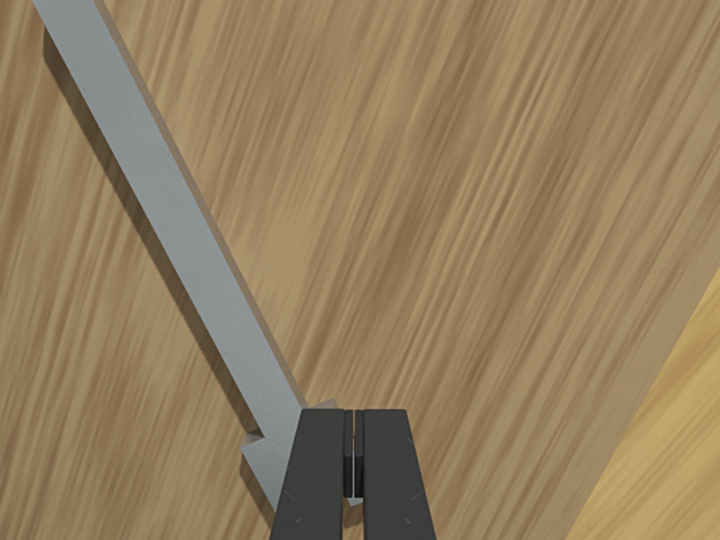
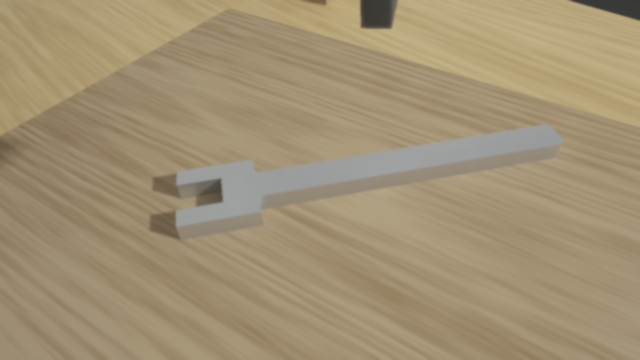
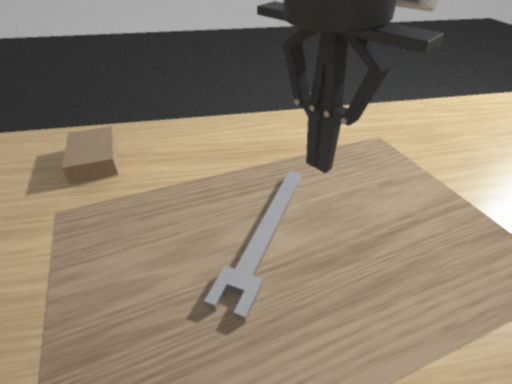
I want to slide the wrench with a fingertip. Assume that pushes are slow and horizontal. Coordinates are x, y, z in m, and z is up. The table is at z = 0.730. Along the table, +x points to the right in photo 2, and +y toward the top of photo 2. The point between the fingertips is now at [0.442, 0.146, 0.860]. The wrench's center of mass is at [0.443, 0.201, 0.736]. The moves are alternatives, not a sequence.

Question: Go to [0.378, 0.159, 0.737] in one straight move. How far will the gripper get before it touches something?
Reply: About 0.135 m

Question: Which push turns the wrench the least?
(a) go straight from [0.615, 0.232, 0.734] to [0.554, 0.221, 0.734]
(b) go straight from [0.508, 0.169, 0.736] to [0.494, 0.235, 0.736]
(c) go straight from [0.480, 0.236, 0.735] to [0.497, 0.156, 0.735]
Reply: (a)

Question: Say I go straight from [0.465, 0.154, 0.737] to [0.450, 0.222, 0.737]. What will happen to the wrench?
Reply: It slides, and turns counterclockwise by about 20° (seen from above).

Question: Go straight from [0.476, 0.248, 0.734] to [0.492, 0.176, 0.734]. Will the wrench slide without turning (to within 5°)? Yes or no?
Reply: No

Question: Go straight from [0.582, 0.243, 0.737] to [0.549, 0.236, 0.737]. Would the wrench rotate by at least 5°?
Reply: No

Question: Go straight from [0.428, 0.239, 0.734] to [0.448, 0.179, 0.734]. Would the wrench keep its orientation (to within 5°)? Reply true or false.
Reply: false

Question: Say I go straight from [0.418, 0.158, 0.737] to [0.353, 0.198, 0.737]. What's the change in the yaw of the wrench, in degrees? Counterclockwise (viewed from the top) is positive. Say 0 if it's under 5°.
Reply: -18

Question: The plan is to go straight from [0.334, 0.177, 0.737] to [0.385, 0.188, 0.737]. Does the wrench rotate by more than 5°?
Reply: No.

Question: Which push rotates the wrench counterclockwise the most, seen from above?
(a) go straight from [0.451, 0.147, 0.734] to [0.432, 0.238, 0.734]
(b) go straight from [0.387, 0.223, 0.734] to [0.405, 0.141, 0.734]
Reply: (b)
